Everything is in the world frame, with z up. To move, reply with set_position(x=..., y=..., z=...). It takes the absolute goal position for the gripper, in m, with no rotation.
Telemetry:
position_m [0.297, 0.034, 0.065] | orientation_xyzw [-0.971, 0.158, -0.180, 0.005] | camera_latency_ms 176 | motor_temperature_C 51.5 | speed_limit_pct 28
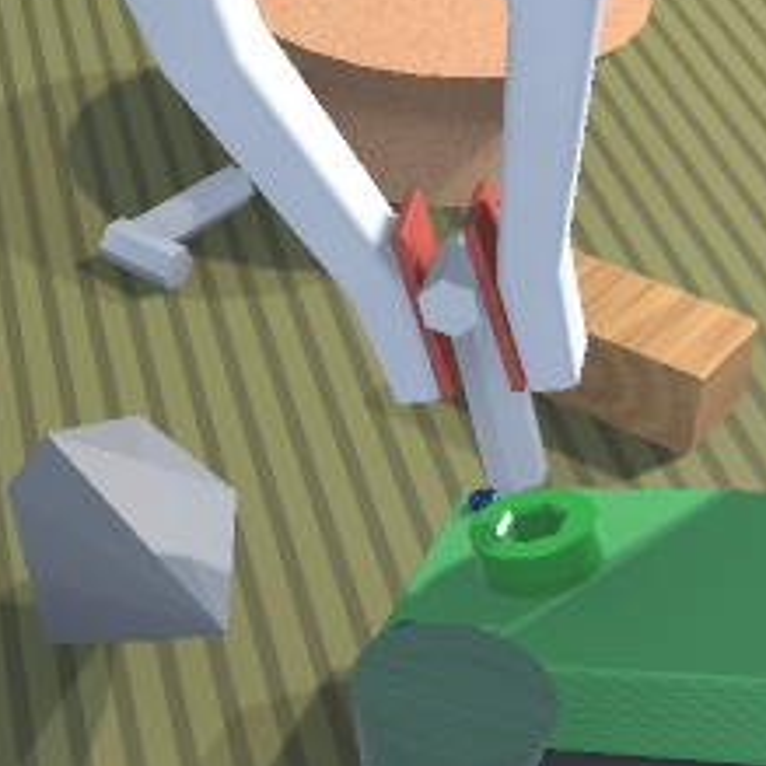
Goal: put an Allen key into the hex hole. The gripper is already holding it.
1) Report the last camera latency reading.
176 ms
